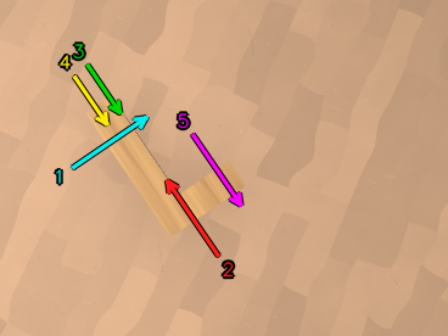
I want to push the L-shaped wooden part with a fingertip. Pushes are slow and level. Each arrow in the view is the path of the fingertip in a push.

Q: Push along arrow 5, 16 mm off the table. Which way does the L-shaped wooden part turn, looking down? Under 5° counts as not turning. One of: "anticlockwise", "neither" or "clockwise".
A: clockwise
